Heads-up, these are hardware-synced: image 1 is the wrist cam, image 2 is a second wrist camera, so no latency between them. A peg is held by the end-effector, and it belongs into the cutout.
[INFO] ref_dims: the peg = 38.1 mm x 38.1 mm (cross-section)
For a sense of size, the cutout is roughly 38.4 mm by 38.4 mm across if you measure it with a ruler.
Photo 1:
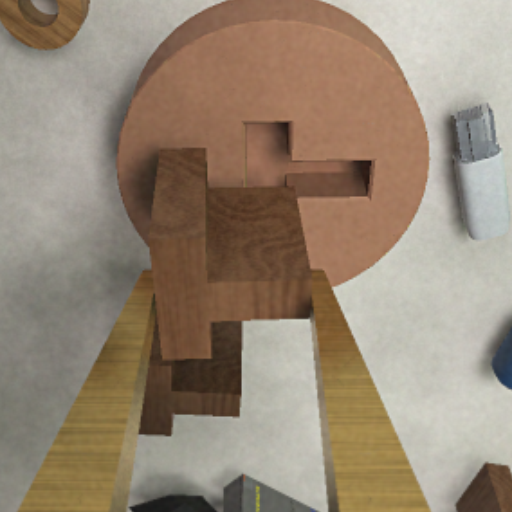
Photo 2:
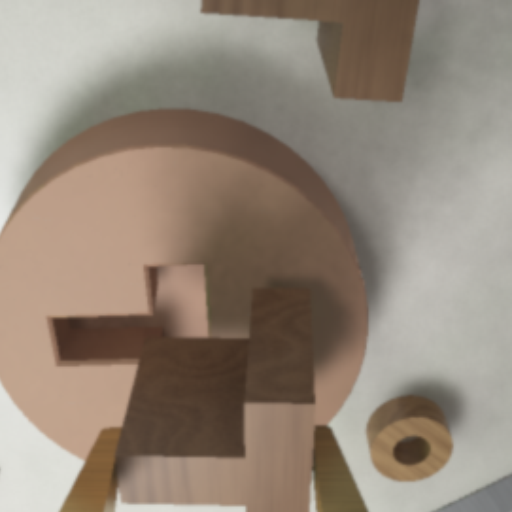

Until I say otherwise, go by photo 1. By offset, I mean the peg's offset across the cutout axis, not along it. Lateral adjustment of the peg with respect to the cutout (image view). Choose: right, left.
Right
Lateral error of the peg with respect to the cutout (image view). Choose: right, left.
Left
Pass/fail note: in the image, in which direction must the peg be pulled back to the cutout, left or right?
Right
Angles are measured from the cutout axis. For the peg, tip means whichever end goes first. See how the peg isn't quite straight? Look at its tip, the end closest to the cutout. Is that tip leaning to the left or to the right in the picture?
Left
